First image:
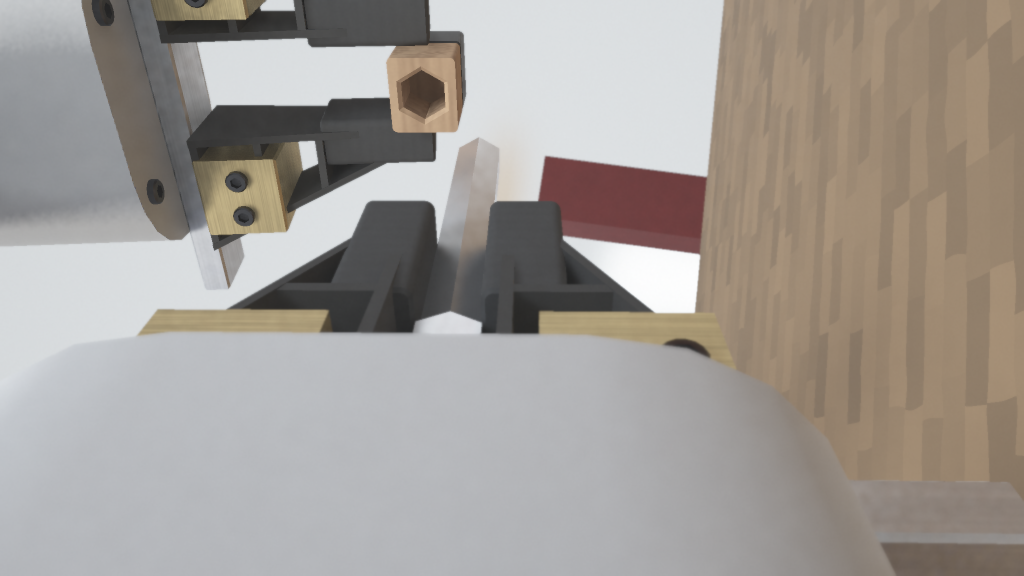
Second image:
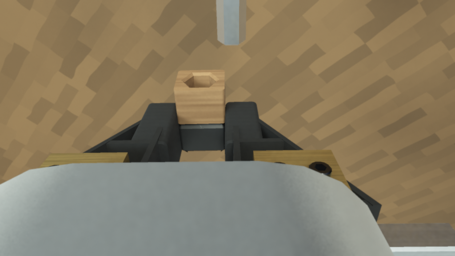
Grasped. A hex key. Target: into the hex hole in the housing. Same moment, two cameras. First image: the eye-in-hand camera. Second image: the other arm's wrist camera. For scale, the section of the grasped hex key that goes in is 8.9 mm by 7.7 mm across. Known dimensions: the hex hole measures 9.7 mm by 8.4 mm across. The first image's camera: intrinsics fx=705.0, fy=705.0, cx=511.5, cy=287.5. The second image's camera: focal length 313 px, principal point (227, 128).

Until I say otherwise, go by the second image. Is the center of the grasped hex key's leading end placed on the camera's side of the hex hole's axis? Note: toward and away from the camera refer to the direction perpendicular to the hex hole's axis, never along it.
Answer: no

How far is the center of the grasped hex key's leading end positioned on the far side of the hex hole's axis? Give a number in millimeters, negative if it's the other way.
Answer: 11
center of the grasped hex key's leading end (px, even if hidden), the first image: (479, 157)
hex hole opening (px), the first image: (422, 96)
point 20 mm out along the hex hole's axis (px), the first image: (408, 131)
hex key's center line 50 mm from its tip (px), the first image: (457, 300)
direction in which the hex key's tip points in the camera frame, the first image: [0.02, -0.54, 0.84]
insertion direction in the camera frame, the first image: [0.02, -0.54, 0.84]
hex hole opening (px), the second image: (200, 79)
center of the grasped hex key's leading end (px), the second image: (231, 41)
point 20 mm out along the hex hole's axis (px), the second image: (195, 11)
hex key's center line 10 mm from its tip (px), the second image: (231, 8)
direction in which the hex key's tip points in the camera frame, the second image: [0.02, 0.81, 0.59]
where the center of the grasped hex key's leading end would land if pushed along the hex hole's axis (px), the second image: (231, 63)
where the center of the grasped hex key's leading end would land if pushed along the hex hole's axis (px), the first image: (481, 143)

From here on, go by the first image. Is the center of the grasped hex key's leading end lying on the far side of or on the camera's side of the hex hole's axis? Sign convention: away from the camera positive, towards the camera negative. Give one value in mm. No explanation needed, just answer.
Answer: 6

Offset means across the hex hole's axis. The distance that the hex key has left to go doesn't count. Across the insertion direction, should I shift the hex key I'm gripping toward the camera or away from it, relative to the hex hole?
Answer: I should shift it toward the camera.
